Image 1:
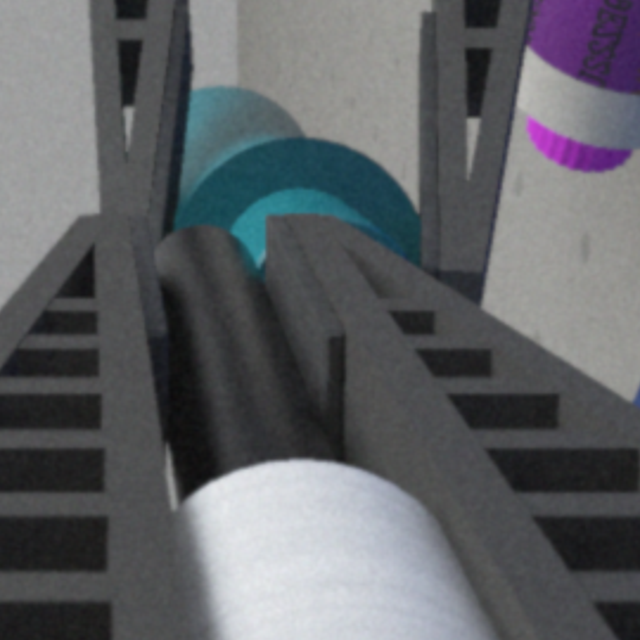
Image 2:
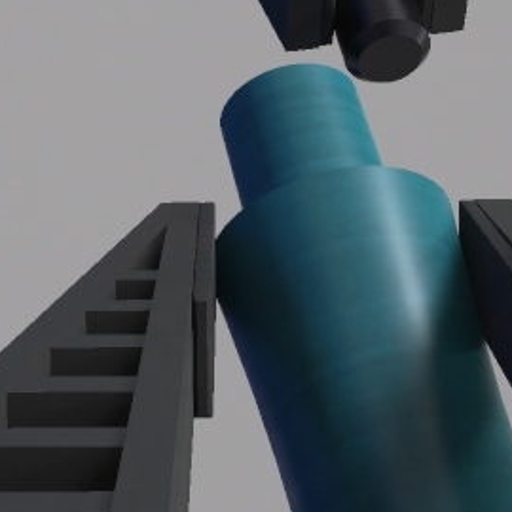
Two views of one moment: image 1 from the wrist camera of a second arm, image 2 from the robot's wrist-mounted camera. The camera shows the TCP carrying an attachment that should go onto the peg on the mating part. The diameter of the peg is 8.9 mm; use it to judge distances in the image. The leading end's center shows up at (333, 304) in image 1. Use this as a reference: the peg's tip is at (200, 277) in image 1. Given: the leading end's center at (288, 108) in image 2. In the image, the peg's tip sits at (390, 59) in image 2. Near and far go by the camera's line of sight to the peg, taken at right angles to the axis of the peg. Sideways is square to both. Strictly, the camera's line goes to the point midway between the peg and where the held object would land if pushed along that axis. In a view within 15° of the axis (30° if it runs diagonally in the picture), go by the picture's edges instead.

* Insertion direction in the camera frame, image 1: [0.00, 0.10, -1.00]
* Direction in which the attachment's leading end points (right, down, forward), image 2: [-0.19, -0.71, 0.68]
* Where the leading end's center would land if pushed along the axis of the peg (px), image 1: (338, 312)
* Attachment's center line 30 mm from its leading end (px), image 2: (371, 376)
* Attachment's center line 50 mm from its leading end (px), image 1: (247, 211)
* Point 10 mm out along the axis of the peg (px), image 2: (416, 133)

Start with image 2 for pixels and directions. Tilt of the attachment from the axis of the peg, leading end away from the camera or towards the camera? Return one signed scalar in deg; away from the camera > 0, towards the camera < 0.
-4
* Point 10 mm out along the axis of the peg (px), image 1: (192, 248)
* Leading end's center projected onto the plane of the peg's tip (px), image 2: (283, 91)
